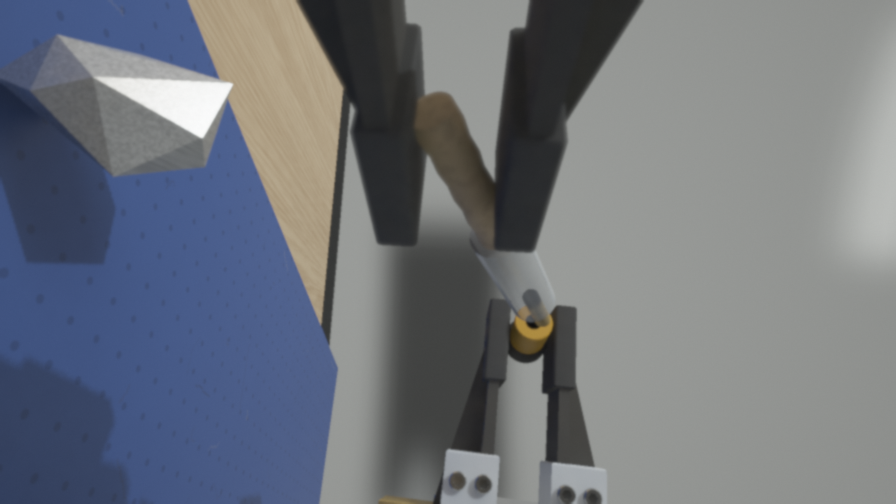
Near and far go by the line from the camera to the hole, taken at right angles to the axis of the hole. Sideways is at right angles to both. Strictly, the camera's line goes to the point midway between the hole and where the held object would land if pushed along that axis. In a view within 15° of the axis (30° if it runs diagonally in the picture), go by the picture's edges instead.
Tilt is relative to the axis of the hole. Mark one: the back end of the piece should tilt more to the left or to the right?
right
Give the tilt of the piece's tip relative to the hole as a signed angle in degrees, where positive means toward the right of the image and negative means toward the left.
+19°
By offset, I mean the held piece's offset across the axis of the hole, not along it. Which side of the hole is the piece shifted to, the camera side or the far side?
The camera side, 6 mm.
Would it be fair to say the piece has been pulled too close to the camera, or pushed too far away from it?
pulled
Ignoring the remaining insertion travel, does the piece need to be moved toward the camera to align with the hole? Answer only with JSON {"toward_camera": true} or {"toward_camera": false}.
{"toward_camera": false}
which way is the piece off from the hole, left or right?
right
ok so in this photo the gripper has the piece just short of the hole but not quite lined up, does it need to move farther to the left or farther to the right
farther to the left
